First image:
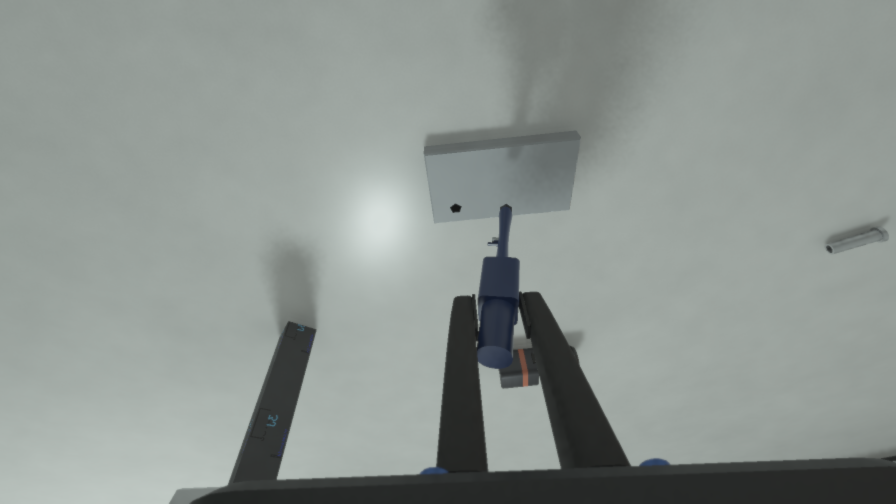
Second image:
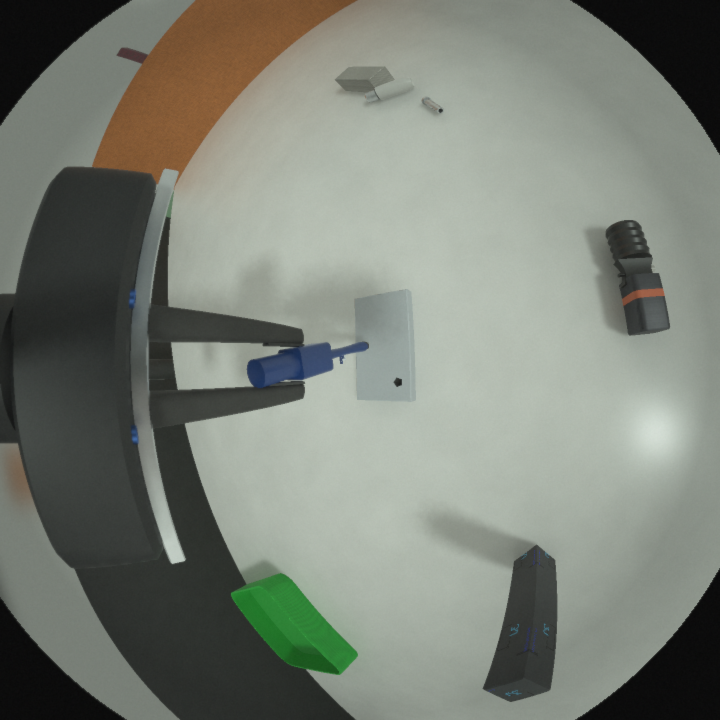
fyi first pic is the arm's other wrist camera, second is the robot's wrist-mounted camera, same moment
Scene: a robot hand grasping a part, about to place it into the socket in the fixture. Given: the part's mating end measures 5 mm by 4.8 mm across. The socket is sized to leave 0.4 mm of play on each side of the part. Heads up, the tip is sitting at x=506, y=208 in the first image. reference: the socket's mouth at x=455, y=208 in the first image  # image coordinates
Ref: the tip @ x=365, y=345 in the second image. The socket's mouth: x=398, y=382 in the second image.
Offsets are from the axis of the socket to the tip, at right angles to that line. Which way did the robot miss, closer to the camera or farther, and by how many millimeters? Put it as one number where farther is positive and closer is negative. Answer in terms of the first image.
-8.5 mm
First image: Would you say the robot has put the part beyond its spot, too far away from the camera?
No
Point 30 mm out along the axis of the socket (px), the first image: x=459, y=249
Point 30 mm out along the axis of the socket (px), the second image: x=373, y=385
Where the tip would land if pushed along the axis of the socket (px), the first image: x=499, y=185
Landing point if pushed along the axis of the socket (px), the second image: x=381, y=347
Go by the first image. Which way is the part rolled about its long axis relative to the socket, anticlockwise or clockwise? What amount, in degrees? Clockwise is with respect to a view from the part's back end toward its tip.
Unclear from this view: probably between 13° clockwise and 15° anticlockwise. A closer look or another angle would help.
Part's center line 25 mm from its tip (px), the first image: x=503, y=246
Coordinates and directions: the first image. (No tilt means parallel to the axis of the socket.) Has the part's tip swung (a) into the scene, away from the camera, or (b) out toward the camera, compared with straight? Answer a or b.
a
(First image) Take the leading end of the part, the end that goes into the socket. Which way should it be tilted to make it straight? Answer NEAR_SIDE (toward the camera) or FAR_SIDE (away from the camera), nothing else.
NEAR_SIDE
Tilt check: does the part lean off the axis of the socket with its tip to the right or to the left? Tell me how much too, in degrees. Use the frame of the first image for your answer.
11° right
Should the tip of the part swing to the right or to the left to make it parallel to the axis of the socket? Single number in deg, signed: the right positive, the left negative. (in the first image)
-11
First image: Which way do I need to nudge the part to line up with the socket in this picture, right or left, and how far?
Left, 22.5 mm
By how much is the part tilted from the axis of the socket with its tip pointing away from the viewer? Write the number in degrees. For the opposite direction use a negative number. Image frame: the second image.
-1
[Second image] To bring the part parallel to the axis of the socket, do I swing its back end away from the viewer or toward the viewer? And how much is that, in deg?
1° toward
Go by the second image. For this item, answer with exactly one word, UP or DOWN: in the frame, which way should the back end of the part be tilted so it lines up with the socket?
UP
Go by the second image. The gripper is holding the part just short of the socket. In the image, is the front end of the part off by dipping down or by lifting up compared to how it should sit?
up
